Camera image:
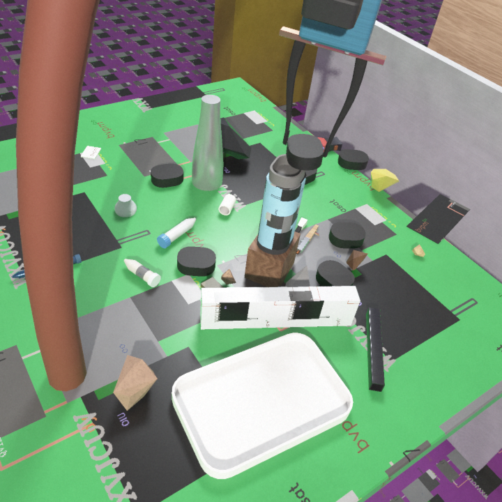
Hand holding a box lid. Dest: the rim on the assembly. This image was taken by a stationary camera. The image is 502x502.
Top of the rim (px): [288, 165]
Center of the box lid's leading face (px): [303, 158]
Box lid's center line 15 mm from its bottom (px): [305, 146]
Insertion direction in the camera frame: [-0.10, 0.72, 0.69]
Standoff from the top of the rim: 3.2 mm
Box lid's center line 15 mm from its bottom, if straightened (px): [305, 147]
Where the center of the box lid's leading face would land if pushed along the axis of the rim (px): [303, 160]

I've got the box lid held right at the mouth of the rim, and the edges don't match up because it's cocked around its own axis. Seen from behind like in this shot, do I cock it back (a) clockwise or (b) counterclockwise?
a

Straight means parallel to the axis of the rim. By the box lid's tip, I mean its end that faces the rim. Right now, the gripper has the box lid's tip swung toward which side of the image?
Right

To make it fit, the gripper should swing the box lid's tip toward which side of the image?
Left

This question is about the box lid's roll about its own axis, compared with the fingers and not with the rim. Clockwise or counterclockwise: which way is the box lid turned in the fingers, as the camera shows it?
counterclockwise

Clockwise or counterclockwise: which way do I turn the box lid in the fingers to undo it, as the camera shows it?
clockwise

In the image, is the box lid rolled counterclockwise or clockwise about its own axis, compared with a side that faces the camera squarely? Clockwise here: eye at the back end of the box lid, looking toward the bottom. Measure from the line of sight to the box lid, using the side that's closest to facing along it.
Counterclockwise

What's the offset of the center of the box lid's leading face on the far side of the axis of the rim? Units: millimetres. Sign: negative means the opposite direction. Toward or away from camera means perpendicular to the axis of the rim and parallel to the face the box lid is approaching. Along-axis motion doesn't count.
+16.9

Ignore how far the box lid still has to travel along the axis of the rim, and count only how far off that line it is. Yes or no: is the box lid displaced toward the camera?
No
